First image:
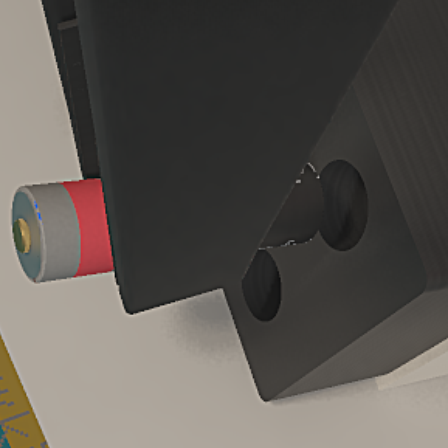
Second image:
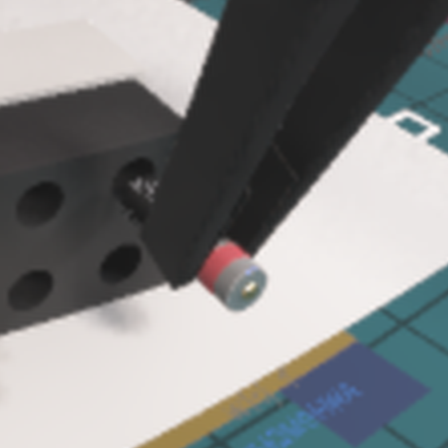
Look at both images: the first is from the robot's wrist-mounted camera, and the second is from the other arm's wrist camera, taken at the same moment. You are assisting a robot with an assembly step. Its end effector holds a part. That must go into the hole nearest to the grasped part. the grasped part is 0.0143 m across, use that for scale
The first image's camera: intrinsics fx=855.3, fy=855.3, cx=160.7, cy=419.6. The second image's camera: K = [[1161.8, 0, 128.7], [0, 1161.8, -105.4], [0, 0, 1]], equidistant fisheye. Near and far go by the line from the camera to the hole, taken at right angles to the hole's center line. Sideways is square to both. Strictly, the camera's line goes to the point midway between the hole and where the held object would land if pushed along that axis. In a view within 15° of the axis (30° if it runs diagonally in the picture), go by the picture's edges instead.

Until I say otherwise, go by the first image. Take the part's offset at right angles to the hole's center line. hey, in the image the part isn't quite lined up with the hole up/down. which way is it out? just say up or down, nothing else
up

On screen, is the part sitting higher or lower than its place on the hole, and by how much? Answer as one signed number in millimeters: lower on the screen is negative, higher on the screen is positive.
+1.7 mm

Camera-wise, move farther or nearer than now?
Nearer
